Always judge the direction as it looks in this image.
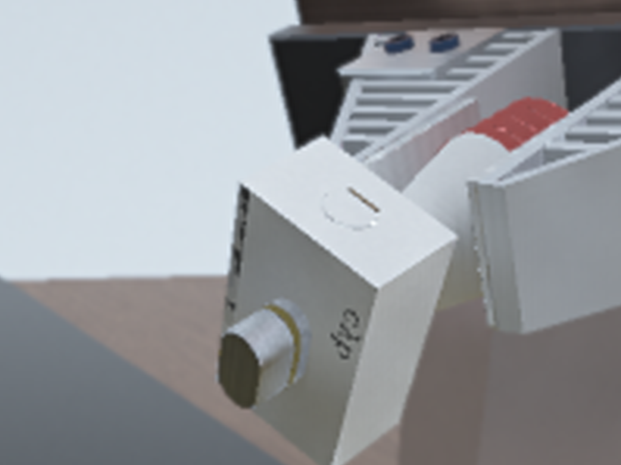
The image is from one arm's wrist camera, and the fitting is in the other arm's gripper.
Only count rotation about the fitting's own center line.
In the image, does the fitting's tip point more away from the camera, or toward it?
Toward
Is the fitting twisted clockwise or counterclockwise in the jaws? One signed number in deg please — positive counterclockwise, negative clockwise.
-30
